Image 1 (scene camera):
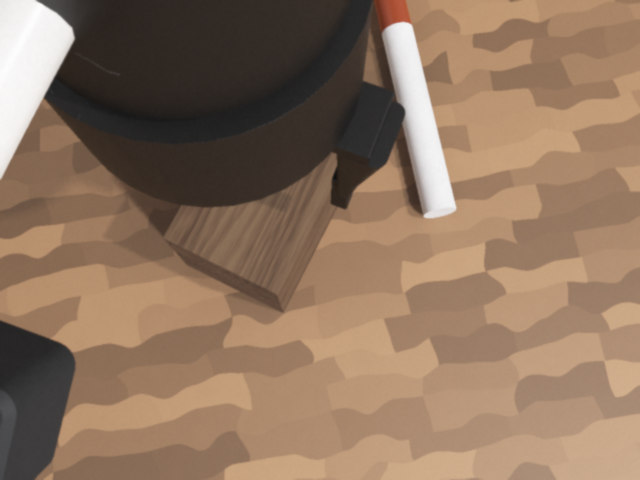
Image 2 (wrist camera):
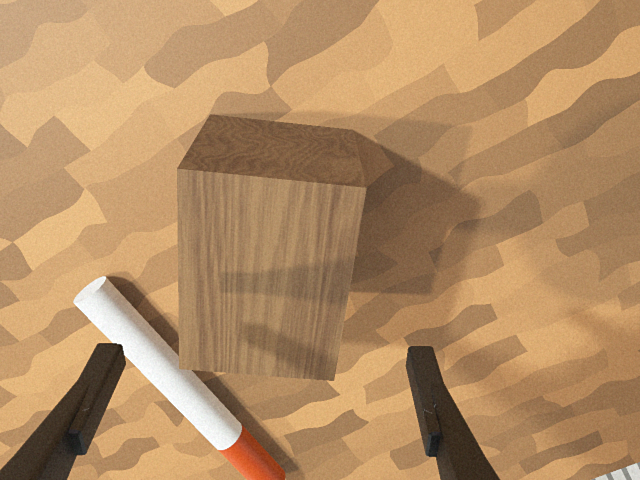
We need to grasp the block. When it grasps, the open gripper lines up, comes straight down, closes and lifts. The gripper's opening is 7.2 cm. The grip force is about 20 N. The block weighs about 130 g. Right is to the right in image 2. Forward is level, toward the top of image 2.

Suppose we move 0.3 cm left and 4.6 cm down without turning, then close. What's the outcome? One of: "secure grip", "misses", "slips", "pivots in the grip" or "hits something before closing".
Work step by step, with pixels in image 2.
Open fingertips: (159, 261) and (376, 264)
Their height above the table: 4.3 cm
Way in: clear.
The fingers overlap it by 1.3 cm from their tips.
Width at the pads: 5.3 cm
Once gripped, the pads press on it about 5° from head-on.
Weight: about 130 g
Center of mass: (270, 243), 0.1 cm horizontally from the middle of where it's gripped
The pads can hold that.
Answer: secure grip

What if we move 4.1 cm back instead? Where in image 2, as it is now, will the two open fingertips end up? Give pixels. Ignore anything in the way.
(149, 463) and (395, 464)

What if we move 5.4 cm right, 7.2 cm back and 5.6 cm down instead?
(329, 399) and (503, 400)
